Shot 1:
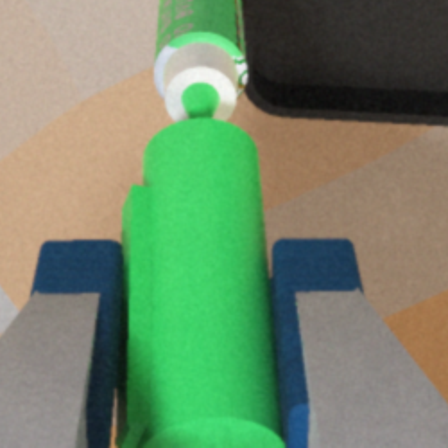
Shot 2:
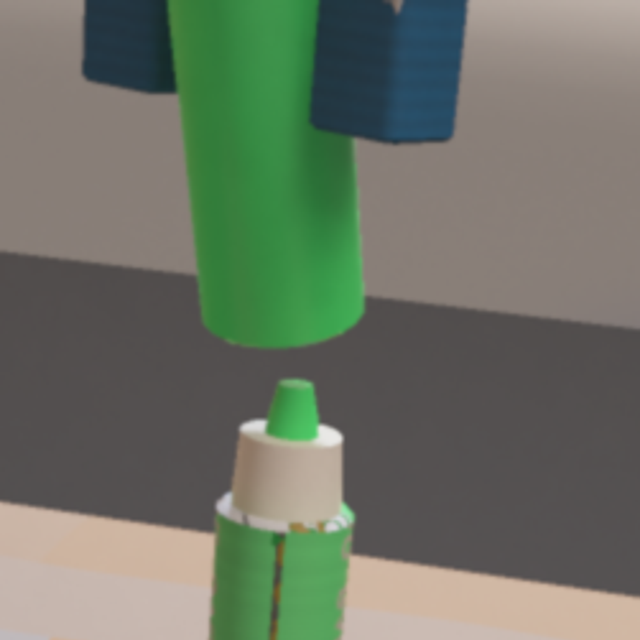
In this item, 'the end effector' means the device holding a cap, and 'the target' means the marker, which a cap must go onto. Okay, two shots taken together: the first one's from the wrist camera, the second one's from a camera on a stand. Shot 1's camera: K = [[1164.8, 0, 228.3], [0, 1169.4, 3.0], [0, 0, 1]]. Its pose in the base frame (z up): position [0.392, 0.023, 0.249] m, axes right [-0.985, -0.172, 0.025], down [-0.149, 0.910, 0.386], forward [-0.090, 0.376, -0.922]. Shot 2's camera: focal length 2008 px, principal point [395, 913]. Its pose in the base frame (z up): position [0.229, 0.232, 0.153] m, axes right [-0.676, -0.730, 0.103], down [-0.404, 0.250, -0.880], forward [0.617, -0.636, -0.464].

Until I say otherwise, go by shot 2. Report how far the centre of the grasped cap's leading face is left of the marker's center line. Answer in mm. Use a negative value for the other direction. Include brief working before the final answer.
Leading end at [283, 313], marker at [295, 384]
Gap along the axis ≈ 7.1 mm
Pushed straight on, it lands at [277, 387]
Its miss has a component of 17.7 px left
Scale that way ≈ 10.18 px/mm
Offset = 17.7 / 10.18 = 1.7 mm
Answer: 1.7
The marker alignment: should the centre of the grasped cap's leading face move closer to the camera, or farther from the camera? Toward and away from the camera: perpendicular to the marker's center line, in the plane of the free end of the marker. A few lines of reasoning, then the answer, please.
Shot 2: leading end at [283, 313], marker at [295, 384]
Shot 1: leading end at [200, 158], marker at [200, 115]
Let g be the gap along the axis, d the offset away from shot 2's camera, and s the offset to the right in shot 2
s ≈ -1.7 mm
In shot 2 it looks 6.4 mm out along the axis: 0.97 g + 0.23 d = 6.4
In shot 1 it looks 5.7 mm out along the axis: 0.47 g - 0.68 d - 0.56 s = 5.7
Solving: g = 7.1 mm, d = -2.1 mm
Answer: farther
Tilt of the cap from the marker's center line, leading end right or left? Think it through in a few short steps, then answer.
Leading end at [283, 313]
20 mm back along its center line: [265, 102]
If it were straight, that would be at [300, 91]
The difference has a component of 32.7 px left
At about 11.05 px/mm, that's 32.7 / 11.05 = 3.0 mm
Its tail end leans asin(3.0 / 20) = 9° that way, so its leading end points right
Answer: right
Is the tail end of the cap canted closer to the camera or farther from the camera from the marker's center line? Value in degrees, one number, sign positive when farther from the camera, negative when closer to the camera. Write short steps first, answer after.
If it were straight, the cap would be seen about 79° from end-on
It's seen about 66° from end-on
Its tail end leans 79 - 66 = 13° closer to the camera, so its leading end points farther from the camera
Answer: -13
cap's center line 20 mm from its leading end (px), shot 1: [205, 278]
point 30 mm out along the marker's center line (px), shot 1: [201, 239]
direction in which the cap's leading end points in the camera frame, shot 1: [-0.05, -0.62, 0.79]
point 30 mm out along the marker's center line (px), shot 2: [321, 57]
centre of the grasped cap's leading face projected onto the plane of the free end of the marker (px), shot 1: [200, 132]
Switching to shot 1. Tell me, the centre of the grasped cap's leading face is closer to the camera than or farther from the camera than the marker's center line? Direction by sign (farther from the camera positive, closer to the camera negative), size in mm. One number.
2.7
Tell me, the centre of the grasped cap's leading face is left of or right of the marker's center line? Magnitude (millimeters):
0.1 mm left
